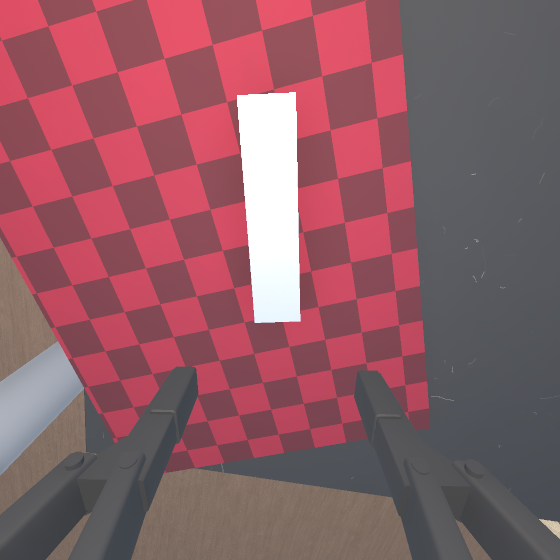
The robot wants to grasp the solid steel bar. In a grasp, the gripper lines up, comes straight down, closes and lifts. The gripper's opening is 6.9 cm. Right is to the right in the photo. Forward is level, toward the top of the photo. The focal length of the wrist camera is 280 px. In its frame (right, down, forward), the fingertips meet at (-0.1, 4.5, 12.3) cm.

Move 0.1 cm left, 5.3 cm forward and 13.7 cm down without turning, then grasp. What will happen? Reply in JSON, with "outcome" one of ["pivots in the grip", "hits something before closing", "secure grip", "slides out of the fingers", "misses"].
{"outcome": "secure grip"}

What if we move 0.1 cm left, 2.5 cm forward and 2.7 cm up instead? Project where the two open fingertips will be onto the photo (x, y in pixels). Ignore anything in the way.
(162, 374) and (380, 379)

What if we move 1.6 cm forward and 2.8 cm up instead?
(168, 397) and (381, 401)
